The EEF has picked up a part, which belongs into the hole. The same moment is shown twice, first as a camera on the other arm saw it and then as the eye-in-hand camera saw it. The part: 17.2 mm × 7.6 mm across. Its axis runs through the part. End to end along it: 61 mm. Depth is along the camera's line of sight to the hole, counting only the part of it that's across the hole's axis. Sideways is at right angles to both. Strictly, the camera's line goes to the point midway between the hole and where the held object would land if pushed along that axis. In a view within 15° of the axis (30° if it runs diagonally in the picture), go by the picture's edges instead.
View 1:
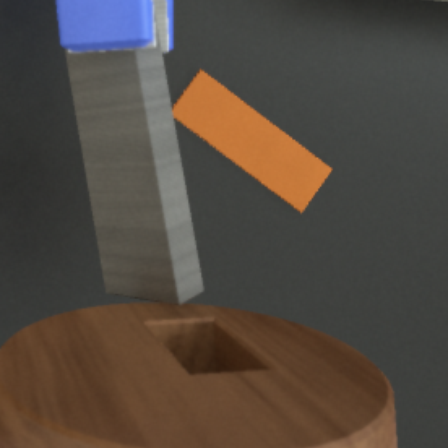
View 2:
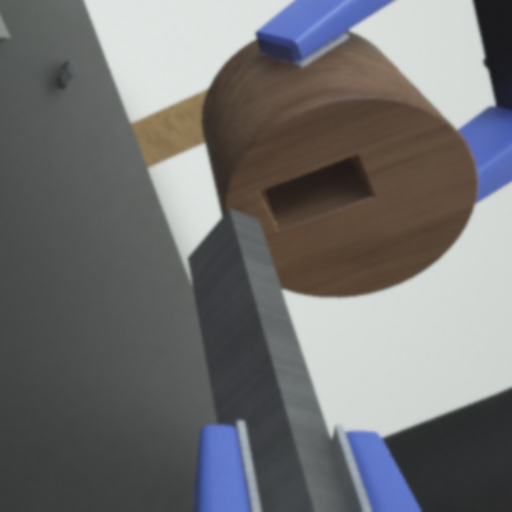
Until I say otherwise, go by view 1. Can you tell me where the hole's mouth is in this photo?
(203, 342)
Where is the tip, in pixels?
(153, 293)
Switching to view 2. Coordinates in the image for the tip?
(221, 237)
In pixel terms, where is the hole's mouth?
(316, 195)
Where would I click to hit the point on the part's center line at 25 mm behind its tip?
(247, 340)
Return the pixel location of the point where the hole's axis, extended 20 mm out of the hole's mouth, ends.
(347, 261)
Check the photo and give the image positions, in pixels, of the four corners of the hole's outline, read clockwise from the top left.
(260, 192), (356, 156), (373, 197), (279, 231)
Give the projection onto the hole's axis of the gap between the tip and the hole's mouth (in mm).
1.1
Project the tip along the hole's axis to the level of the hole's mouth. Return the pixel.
(221, 233)
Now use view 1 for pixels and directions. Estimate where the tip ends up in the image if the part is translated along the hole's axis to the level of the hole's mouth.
(153, 299)
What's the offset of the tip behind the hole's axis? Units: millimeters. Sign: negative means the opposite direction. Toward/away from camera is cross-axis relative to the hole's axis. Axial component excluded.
21.1
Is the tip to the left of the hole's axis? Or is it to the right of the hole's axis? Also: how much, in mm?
7.8 mm left
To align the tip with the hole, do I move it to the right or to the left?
Right
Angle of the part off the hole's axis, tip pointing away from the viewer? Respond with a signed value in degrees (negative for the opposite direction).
2.1
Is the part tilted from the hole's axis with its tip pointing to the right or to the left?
Right
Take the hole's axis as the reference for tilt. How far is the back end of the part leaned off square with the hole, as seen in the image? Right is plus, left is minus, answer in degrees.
-7.1°
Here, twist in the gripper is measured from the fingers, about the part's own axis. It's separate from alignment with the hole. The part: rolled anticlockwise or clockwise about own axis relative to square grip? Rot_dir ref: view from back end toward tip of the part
Clockwise
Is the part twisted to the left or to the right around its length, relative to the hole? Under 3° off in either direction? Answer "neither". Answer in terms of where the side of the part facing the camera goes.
Right
